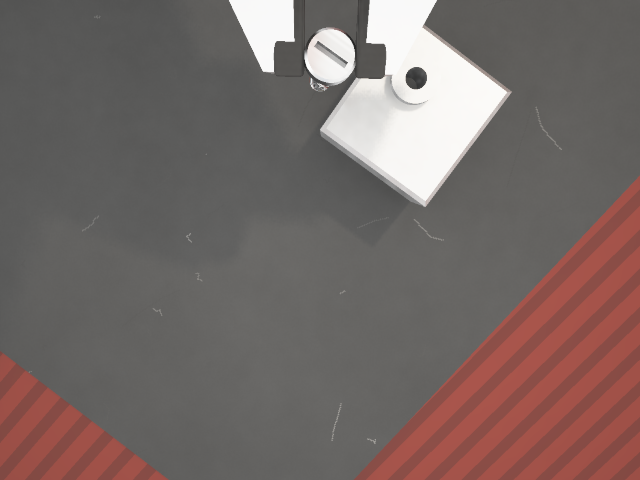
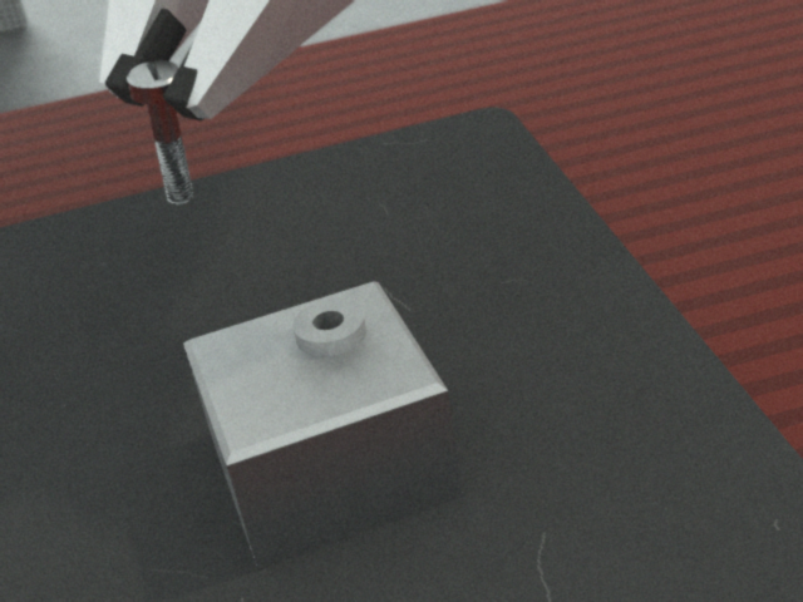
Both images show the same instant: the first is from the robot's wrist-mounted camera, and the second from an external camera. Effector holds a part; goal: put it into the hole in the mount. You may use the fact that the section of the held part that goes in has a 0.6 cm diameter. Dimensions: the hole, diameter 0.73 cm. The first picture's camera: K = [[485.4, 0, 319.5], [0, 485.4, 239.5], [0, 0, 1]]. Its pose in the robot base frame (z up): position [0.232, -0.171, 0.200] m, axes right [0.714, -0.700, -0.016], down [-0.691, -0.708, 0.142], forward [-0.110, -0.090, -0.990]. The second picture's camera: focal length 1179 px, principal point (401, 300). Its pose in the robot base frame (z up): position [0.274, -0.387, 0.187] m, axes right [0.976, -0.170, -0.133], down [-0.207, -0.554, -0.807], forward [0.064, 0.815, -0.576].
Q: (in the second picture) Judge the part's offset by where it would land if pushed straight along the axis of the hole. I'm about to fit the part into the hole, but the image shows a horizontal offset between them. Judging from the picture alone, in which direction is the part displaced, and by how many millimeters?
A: Left, 25.4 mm.
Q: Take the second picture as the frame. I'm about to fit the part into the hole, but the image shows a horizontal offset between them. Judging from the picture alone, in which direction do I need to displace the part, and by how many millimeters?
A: Right, 25.4 mm.
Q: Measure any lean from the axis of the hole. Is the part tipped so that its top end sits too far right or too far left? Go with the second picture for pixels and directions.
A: right
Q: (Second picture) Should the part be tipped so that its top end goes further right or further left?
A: left
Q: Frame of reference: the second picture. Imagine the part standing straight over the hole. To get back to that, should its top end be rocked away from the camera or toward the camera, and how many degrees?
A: Away from the camera, 4 degrees.
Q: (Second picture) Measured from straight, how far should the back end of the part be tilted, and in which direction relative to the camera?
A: 4°, away from the camera
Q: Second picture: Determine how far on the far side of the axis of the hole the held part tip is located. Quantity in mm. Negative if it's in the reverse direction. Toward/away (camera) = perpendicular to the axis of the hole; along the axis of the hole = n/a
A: +19.5
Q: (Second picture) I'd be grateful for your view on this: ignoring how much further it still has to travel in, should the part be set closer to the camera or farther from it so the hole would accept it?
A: closer
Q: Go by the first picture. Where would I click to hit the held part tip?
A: (319, 80)
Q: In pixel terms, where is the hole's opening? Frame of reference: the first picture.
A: (416, 78)
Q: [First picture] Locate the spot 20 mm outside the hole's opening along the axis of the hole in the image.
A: (428, 65)
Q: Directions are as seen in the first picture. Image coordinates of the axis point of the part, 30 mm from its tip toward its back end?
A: (330, 55)
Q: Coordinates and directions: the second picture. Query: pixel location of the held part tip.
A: (180, 197)
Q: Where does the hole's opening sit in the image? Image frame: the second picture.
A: (328, 320)
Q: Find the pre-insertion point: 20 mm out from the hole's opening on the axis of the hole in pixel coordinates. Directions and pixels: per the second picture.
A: (312, 246)
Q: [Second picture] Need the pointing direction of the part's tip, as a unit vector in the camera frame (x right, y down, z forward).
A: [0.06, 0.78, 0.63]
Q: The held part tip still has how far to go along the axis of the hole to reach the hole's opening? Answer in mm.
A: 28.5 mm
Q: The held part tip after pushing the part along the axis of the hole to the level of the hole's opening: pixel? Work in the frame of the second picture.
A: (209, 300)
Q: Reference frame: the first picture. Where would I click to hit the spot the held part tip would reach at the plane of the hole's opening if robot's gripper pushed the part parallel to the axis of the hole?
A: (321, 96)
